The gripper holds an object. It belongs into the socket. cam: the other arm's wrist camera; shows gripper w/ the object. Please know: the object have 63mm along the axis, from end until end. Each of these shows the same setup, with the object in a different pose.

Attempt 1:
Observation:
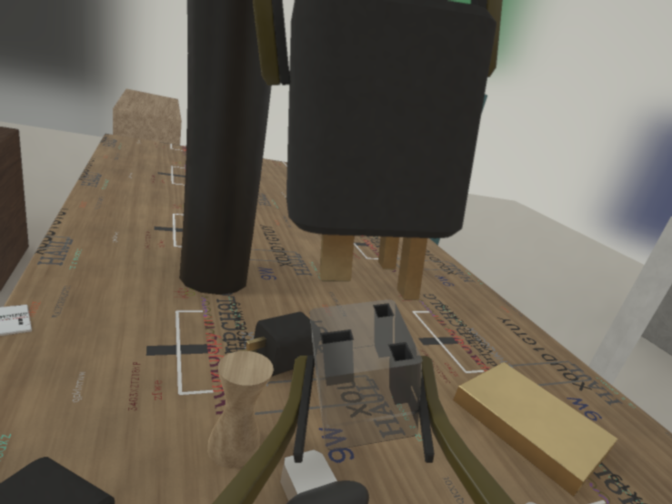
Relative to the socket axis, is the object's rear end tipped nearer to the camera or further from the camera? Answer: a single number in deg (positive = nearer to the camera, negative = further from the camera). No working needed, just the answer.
-8
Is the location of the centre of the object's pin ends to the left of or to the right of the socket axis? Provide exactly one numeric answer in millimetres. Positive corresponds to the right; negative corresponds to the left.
+0.8

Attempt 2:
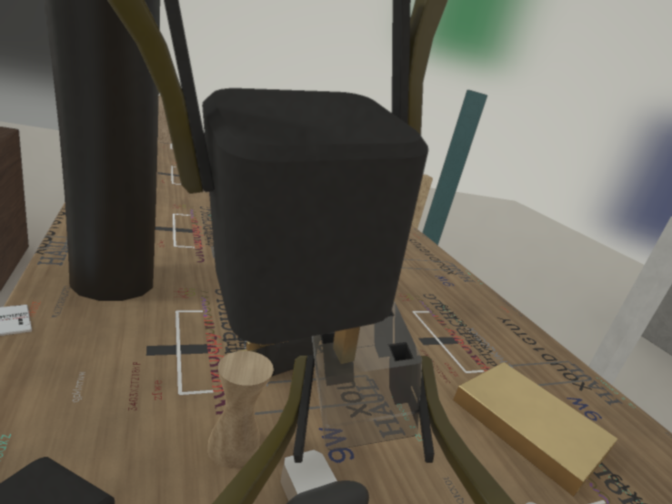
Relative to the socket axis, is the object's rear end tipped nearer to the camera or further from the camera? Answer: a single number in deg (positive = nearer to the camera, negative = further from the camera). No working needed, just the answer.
+9
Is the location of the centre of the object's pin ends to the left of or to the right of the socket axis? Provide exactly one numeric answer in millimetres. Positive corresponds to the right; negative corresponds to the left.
-18.3

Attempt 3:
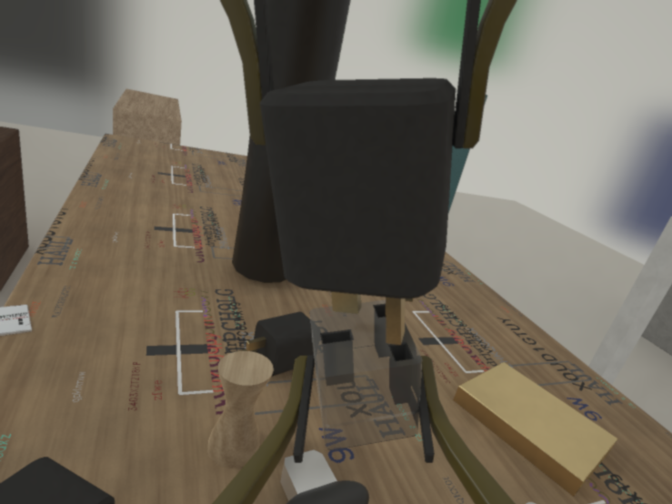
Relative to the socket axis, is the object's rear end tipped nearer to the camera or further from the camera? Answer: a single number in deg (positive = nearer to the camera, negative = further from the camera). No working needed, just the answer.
0
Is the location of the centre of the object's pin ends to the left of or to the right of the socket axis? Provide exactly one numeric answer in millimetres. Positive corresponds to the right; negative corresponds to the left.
+3.2
